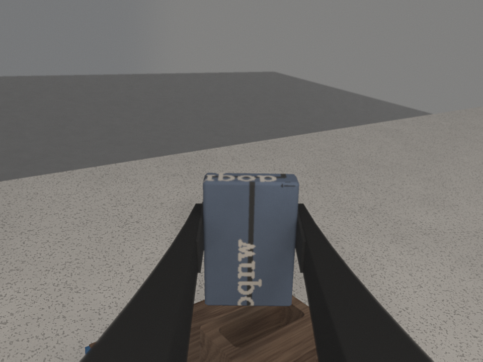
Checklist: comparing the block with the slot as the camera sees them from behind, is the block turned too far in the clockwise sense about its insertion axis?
Yes
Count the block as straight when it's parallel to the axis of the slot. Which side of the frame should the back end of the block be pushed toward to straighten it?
Right
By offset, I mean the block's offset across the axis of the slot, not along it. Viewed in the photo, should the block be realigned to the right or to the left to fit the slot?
Right
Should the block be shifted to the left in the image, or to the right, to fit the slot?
It should be shifted to the right.
